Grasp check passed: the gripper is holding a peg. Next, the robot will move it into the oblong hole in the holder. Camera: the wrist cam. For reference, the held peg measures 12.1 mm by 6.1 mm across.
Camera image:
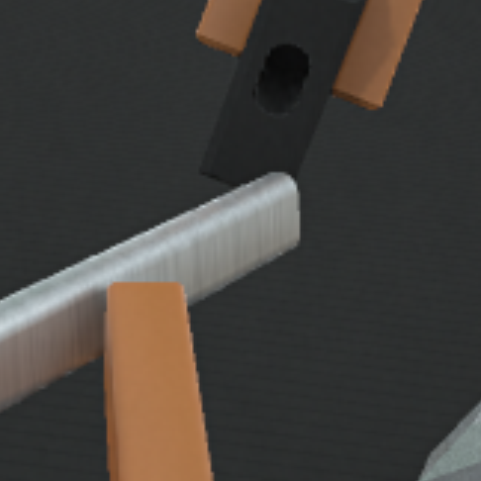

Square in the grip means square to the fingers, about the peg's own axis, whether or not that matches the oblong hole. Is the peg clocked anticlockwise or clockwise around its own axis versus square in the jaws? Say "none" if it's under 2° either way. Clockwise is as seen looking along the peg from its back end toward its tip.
anticlockwise
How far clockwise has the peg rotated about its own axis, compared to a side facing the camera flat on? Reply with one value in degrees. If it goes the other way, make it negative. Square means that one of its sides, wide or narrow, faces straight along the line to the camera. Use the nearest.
31
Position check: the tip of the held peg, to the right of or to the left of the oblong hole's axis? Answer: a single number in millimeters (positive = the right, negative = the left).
7
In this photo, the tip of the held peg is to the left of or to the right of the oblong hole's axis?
right
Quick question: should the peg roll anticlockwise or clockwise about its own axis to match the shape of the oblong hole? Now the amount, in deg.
clockwise, 26°
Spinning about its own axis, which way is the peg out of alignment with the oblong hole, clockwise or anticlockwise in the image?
It's out anticlockwise.
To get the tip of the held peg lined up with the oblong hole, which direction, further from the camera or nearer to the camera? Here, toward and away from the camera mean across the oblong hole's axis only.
nearer
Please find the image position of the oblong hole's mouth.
(281, 80)
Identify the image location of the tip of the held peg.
(282, 210)
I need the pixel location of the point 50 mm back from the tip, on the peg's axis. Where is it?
(61, 324)
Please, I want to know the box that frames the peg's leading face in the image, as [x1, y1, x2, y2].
[264, 171, 300, 249]
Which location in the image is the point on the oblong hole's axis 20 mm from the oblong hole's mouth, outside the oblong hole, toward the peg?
(261, 131)
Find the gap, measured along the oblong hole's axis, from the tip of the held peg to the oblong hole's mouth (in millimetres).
25 mm
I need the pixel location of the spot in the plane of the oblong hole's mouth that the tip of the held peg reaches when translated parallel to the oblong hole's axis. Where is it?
(305, 137)
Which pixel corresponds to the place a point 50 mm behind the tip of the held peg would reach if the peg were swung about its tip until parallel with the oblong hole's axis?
(215, 418)
